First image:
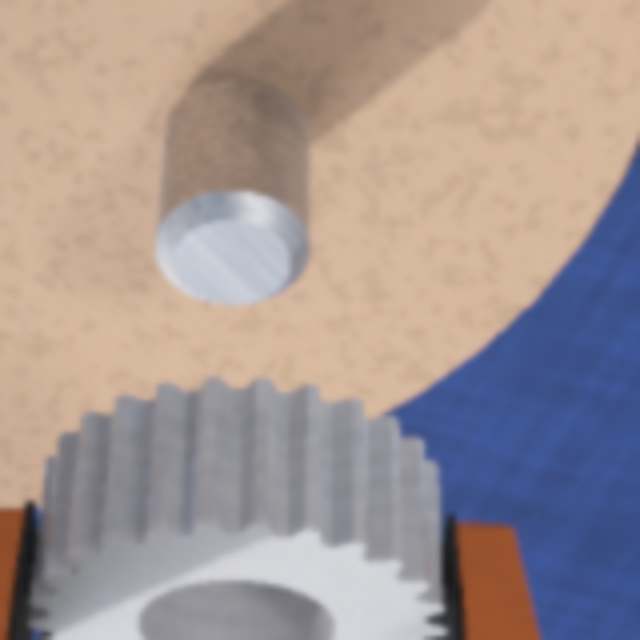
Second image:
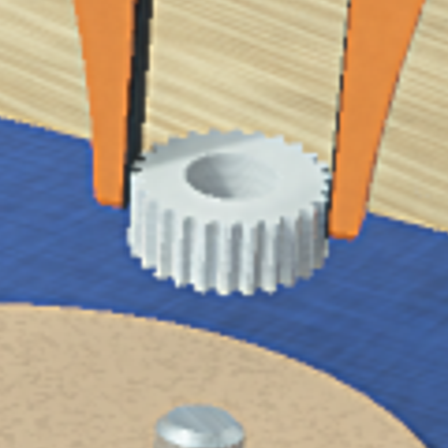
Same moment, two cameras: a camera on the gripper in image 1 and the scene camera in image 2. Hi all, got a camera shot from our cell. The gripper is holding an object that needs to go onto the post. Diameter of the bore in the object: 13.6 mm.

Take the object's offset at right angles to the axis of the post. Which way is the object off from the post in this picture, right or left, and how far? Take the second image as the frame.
Right, 2 mm
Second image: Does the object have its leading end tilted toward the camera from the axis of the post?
no
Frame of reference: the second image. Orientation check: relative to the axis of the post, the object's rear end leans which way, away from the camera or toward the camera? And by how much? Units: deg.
10° toward
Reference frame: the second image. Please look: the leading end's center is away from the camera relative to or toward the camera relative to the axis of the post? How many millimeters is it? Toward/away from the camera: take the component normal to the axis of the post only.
3 mm away
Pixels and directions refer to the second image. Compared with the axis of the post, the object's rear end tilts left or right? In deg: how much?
2° left
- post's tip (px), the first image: (232, 263)
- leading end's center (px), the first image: (241, 486)
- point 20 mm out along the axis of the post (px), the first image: (224, 446)
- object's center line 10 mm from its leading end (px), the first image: (237, 616)
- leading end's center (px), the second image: (228, 242)
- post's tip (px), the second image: (201, 418)
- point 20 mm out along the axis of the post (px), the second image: (211, 291)
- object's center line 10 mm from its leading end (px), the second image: (232, 181)
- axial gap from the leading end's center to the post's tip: 27 mm
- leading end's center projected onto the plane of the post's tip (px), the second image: (214, 411)
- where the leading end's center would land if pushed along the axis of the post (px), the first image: (248, 235)
